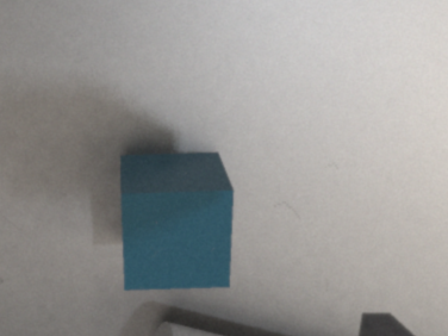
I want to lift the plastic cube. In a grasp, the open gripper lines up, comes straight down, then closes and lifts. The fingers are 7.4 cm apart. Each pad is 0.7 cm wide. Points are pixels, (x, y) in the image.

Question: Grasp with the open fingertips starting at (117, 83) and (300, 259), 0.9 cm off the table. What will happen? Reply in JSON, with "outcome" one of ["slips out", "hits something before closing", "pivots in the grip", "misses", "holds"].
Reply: {"outcome": "slips out"}
